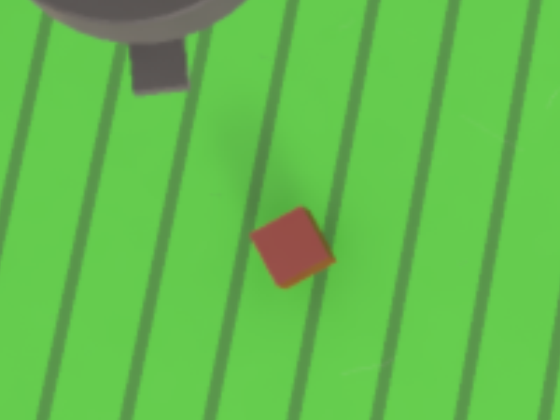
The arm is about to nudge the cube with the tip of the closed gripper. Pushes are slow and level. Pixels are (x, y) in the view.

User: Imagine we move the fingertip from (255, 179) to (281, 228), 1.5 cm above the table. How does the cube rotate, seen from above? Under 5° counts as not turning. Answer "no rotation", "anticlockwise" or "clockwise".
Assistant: no rotation
